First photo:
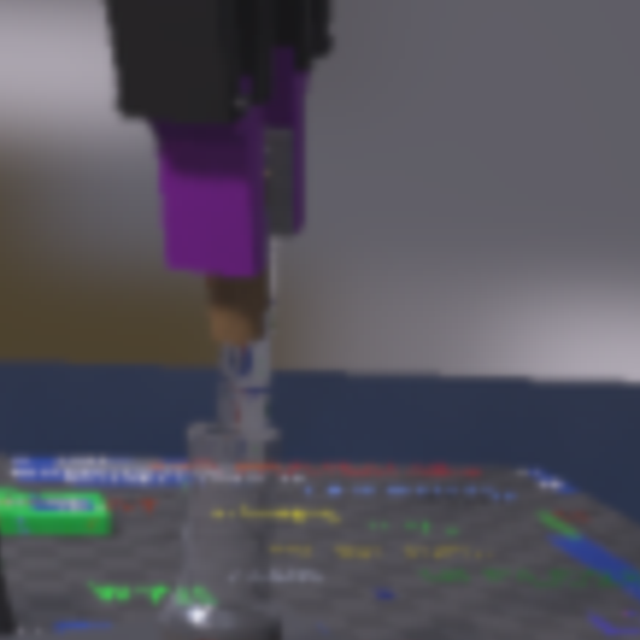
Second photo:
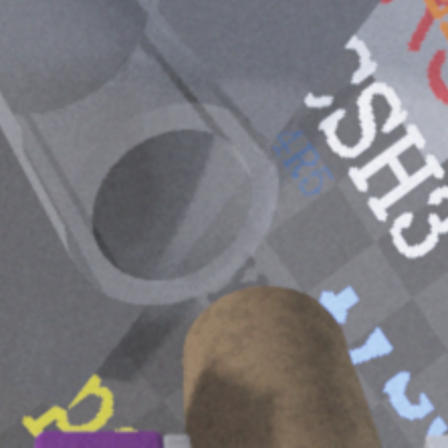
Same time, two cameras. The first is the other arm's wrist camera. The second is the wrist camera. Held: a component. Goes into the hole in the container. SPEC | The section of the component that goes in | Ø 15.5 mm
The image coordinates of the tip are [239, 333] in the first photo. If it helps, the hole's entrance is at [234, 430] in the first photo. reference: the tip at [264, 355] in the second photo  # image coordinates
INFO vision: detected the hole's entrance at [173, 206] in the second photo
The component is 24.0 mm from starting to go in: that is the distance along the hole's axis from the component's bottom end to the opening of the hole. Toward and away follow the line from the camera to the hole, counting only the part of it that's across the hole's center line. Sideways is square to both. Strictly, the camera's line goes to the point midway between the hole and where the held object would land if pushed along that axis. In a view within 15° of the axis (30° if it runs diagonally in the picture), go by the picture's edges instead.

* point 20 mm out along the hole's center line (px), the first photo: [239, 349]
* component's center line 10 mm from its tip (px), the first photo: [238, 295]
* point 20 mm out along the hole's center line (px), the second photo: [254, 325]
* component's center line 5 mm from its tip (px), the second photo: [271, 394]
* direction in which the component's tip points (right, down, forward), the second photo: [0.00, -0.33, 0.94]
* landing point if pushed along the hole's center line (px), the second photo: [166, 208]
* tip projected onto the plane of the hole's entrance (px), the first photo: [233, 431]

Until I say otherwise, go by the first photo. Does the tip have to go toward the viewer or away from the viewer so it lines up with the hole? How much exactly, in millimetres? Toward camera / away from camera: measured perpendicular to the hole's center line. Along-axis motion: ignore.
0.7 mm away

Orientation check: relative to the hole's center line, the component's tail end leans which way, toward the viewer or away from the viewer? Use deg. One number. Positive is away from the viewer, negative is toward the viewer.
-15.9

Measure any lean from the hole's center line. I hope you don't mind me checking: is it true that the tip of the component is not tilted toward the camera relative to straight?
Yes

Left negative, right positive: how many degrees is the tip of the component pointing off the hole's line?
5.4°

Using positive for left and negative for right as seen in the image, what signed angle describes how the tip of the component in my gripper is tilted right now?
-5.4°
